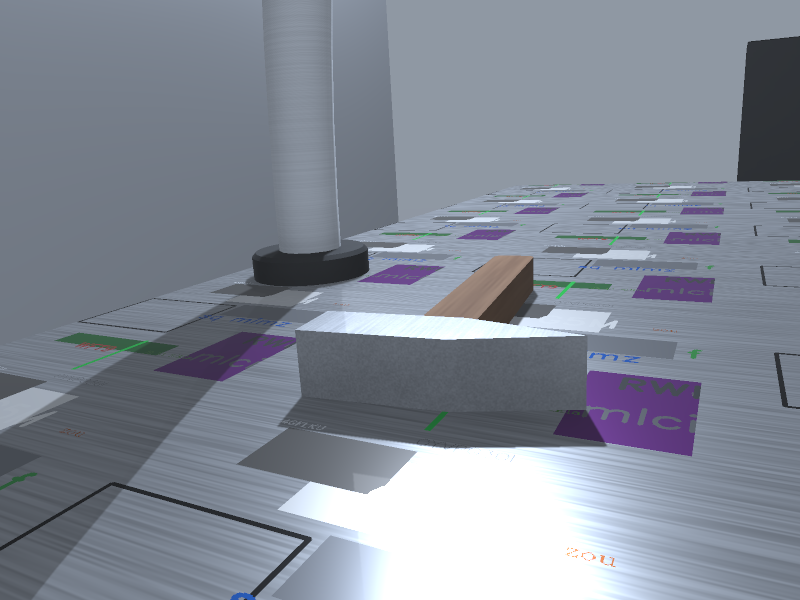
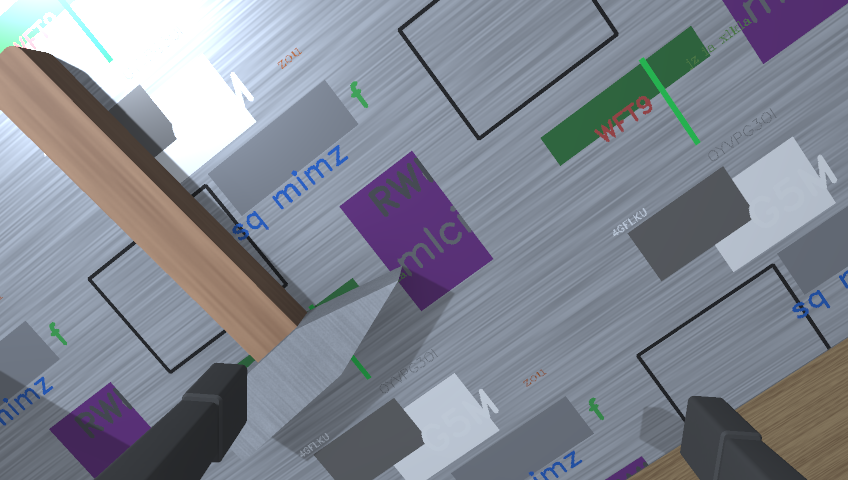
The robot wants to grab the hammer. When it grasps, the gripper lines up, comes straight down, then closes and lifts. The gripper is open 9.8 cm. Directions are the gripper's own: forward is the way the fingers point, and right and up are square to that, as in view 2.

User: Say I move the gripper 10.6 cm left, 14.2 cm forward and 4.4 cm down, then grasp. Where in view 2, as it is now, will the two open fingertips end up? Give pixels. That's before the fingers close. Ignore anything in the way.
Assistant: [117, 335] and [323, 349]

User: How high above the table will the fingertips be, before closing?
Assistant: 1.0 cm

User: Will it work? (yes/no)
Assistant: no

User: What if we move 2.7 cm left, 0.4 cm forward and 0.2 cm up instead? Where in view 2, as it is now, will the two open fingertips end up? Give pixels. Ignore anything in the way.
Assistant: [137, 372] and [559, 402]

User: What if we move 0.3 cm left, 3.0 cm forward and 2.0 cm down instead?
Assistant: [267, 414] and [617, 439]

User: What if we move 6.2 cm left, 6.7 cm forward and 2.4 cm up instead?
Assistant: [124, 224] and [421, 244]
